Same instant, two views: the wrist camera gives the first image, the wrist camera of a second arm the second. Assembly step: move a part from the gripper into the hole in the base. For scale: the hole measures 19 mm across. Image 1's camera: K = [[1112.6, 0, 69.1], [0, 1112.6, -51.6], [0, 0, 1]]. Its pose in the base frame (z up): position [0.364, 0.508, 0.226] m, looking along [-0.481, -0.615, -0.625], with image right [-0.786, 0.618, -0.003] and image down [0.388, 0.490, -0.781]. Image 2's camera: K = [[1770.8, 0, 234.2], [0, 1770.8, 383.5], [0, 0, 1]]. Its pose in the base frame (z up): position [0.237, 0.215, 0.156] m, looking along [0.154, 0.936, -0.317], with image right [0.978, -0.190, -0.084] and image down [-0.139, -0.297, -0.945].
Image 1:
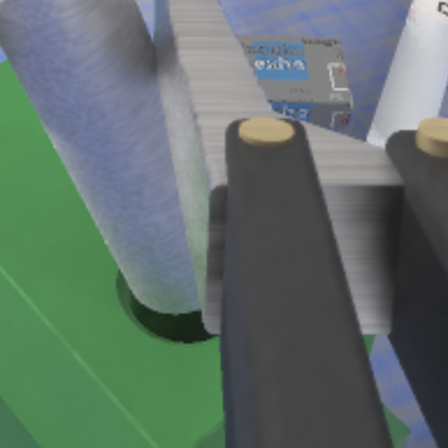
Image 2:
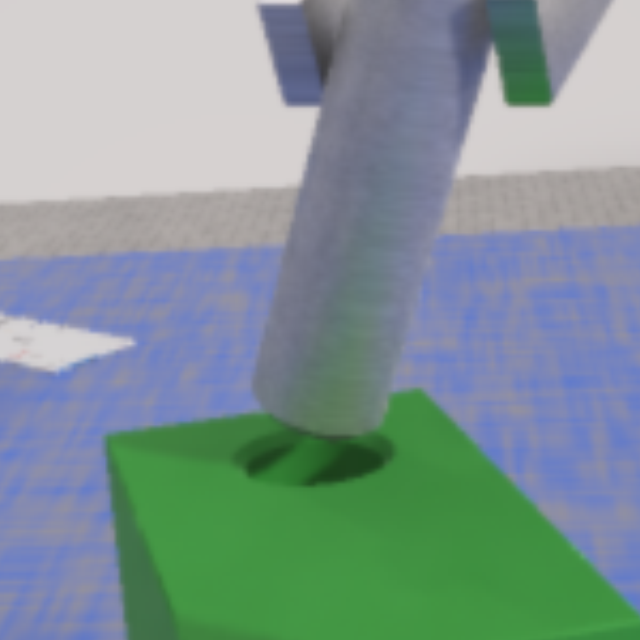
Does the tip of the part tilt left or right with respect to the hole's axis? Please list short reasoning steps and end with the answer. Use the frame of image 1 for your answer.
Tip at [186, 269]
50 mm back along its center line: [81, 49]
If it were straight, that would be at [210, 39]
The difference has a component of 127.6 px left
At about 7.59 px/mm, that's 127.6 / 7.59 = 16.8 mm
Its top leans asin(16.8 / 50) = 20° that way, so its tip points right
Final answer: Right
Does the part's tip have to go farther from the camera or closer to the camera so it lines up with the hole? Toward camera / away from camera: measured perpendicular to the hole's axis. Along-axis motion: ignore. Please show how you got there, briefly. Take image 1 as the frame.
Image 1: tip at [186, 269], hole at [184, 285]
Image 2: tip at [314, 411], hole at [313, 454]
Let g be the gap along the axis, d the offset away from image 1's camera, and s the offset to the right in image 1
s ≈ 0.1 mm
In image 1 it looks 2.4 mm out along the axis: 0.57 g + 0.82 d = 2.4
In image 2 it looks 5.8 mm out along the axis: 0.93 g - 0.29 d + 0.21 s = 5.8
Solving: g = 5.9 mm, d = -1.1 mm
Final answer: Farther
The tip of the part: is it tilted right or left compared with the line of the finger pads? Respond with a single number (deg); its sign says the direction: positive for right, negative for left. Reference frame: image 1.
+20
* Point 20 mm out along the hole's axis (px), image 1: [192, 207]
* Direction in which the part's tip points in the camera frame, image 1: [0.34, 0.75, 0.57]
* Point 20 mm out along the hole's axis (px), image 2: [302, 313]
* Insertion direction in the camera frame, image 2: [0.08, 0.94, 0.32]
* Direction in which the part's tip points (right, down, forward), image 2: [-0.21, 0.86, 0.47]
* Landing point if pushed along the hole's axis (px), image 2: [317, 451]
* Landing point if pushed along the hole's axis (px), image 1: [184, 291]
